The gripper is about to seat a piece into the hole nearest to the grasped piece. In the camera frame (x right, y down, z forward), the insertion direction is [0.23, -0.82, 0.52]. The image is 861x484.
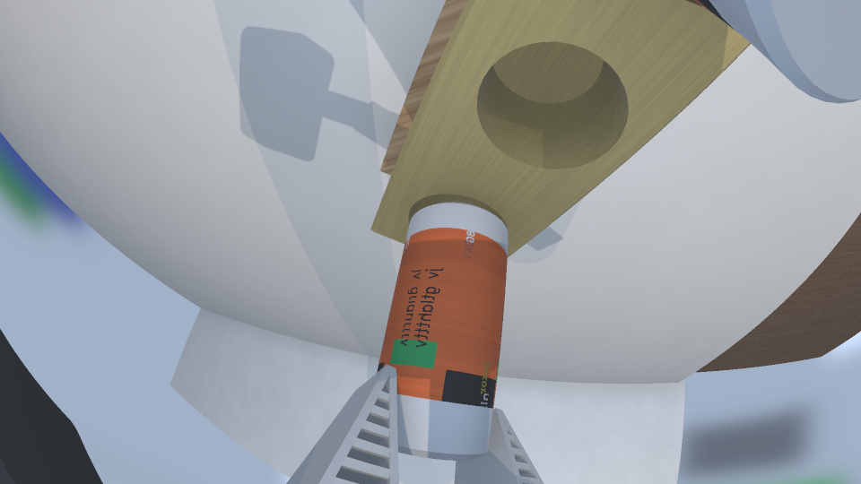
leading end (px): (459, 228)
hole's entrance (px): (457, 228)
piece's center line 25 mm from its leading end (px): (449, 294)
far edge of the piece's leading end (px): (454, 248)
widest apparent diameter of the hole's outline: 101 px
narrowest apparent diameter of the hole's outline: 58 px
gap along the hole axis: 2.8 mm
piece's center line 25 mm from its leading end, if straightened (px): (444, 291)
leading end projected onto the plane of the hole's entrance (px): (460, 221)
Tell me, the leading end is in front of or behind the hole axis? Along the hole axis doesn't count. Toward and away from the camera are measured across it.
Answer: in front
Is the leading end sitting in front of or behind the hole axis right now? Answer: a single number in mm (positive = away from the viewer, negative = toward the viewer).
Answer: -4.3
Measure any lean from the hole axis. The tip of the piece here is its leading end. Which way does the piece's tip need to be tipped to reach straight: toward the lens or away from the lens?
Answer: Away from the lens, by 2°.
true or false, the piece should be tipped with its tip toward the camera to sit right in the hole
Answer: false
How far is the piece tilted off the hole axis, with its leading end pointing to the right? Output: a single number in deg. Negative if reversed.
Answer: -4
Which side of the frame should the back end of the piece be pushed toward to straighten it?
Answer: Left
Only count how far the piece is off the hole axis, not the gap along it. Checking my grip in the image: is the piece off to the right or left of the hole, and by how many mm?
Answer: Right, 0.7 mm
